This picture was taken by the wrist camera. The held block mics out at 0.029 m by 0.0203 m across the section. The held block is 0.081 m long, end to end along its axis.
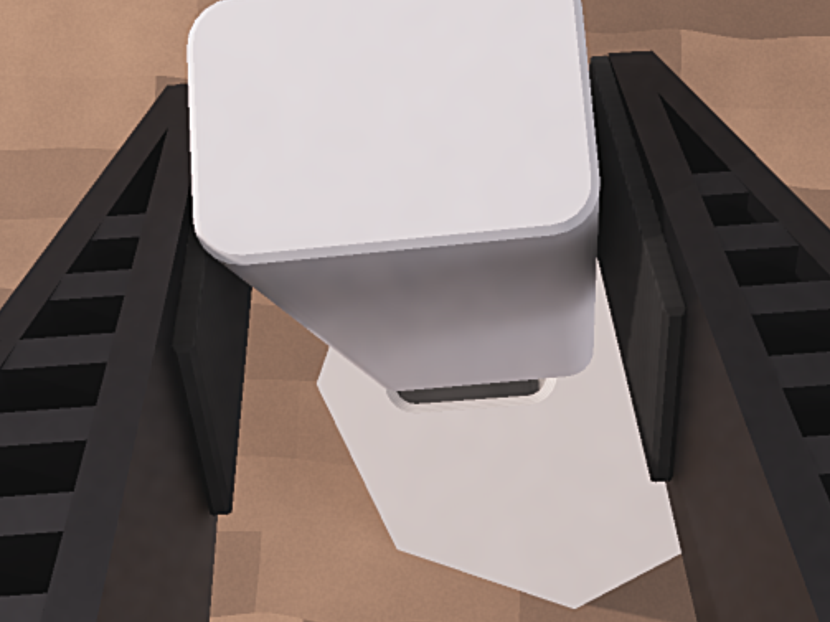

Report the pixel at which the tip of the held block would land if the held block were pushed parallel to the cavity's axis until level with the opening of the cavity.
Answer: [466, 389]
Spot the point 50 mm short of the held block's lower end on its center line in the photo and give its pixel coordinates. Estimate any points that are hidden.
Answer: [435, 215]
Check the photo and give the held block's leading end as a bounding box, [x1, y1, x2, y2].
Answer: [367, 226, 591, 388]
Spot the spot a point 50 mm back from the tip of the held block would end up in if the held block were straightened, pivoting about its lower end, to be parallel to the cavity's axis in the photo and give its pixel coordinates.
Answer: [489, 211]
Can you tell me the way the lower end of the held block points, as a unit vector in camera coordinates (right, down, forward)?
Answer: [0.11, 0.20, 0.98]
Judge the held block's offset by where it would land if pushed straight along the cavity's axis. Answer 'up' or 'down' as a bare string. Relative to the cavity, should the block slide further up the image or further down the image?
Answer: up
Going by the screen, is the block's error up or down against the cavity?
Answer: The error is down on the screen.
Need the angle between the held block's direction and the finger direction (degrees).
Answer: 50.5°
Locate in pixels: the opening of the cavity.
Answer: [468, 345]
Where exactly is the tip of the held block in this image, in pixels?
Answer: [477, 307]
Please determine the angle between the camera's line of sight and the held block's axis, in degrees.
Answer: 11.0°
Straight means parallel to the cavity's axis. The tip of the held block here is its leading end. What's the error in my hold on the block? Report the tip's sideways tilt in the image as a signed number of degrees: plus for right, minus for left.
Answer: 5.9°
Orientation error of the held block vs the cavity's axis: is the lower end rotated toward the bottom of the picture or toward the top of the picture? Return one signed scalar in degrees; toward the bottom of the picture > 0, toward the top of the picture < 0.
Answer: -0.4
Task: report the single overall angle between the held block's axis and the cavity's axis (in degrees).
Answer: 5.9°
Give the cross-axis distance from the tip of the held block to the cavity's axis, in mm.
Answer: 8.7 mm
